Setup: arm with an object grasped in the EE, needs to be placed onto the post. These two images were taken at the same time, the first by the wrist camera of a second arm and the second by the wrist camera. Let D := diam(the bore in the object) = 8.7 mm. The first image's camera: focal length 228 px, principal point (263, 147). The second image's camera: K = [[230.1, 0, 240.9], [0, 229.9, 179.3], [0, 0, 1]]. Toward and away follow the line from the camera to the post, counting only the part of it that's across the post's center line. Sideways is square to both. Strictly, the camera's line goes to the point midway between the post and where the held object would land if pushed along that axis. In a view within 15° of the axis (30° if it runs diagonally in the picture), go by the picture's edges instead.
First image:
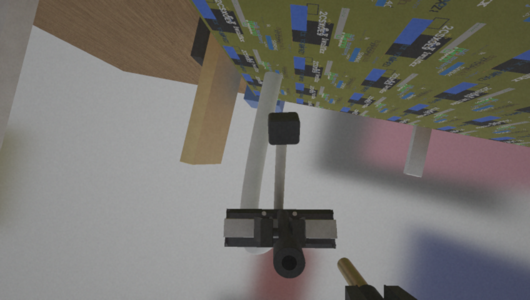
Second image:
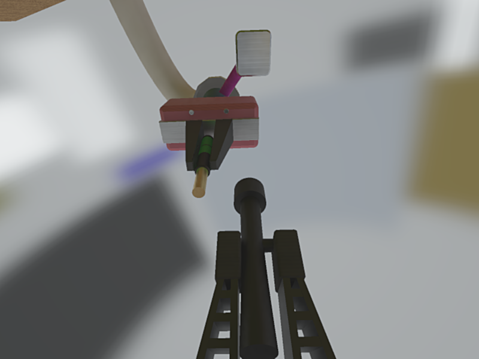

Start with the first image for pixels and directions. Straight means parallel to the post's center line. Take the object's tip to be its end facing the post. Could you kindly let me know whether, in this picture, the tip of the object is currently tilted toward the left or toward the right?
The tip is tilted toward the left.
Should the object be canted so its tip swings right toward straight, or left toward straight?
Right
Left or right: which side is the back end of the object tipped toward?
Right
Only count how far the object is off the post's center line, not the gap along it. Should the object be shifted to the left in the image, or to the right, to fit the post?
It should be shifted to the right.
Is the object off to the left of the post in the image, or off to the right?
It's off to the left.
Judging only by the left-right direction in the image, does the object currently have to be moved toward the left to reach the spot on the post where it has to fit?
No
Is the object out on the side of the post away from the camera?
No
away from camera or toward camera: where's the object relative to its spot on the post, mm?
toward camera, 13.6 mm
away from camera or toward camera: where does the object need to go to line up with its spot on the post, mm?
away from camera, 13.6 mm
